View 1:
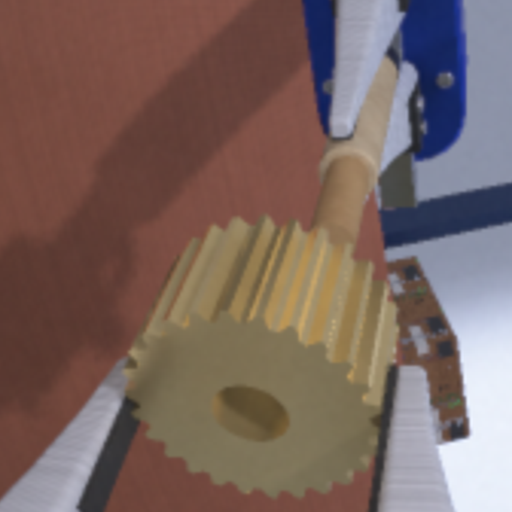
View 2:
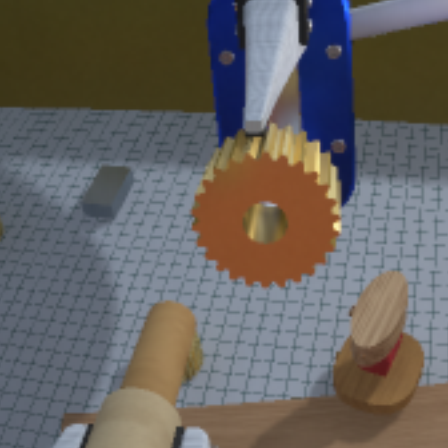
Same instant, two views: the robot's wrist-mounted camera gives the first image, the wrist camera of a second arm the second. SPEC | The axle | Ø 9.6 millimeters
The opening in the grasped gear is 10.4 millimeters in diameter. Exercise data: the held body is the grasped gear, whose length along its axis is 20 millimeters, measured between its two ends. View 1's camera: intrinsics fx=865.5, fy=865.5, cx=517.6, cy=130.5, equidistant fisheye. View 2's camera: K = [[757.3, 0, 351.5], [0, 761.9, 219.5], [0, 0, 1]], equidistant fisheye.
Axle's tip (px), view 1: (331, 243)
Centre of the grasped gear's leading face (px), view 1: (281, 314)
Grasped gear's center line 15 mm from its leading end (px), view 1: (258, 385)
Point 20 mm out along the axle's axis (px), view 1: (315, 309)
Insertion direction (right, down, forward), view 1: [-0.05, -0.45, 0.89]
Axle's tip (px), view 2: (171, 322)
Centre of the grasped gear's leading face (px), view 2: (265, 223)
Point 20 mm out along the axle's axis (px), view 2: (190, 266)
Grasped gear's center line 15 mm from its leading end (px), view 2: (270, 196)
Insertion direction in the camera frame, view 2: [0.01, 0.46, -0.89]
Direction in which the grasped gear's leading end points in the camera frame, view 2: [0.02, 0.43, -0.90]
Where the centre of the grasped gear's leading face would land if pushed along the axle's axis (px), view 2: (245, 322)
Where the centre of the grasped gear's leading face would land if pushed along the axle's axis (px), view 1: (320, 180)
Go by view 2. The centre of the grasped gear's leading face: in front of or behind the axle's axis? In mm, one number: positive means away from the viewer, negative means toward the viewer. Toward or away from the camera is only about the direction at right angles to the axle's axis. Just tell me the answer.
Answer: -5
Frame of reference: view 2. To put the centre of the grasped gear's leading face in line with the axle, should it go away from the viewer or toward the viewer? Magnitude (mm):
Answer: 5 mm away
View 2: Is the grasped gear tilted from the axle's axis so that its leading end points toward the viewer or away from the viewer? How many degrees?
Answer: 2° toward
